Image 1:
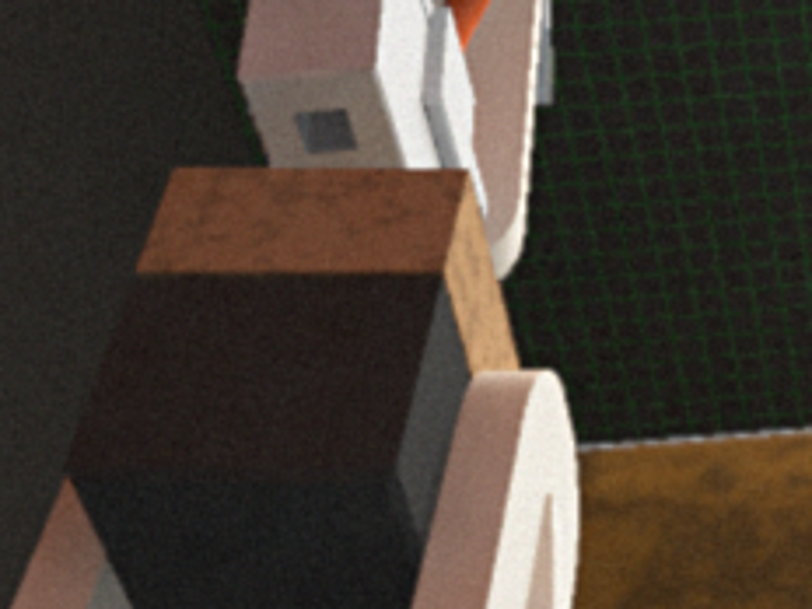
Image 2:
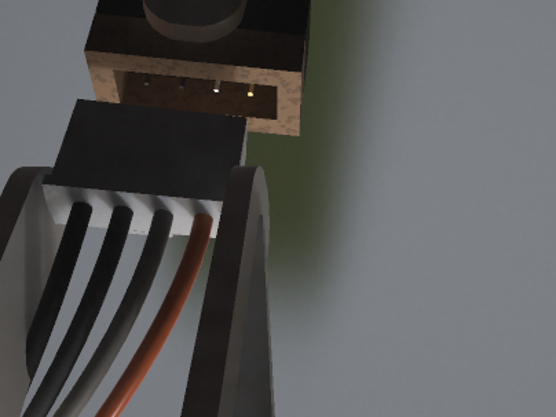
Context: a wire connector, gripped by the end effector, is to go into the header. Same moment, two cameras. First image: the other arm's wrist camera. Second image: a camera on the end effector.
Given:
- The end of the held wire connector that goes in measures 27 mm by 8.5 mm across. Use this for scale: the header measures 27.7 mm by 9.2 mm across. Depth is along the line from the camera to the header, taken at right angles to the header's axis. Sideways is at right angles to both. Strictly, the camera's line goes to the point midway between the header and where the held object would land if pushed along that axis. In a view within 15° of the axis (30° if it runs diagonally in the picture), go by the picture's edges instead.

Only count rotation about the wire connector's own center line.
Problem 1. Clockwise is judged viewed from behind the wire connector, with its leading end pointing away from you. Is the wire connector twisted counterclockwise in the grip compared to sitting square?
No

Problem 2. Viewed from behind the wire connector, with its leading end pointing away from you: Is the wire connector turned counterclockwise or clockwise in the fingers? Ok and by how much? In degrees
9° clockwise

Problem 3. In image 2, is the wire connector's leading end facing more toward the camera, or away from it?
Away

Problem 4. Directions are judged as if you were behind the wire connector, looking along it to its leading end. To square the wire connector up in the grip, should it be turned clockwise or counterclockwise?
Counterclockwise

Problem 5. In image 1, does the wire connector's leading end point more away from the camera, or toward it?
Toward
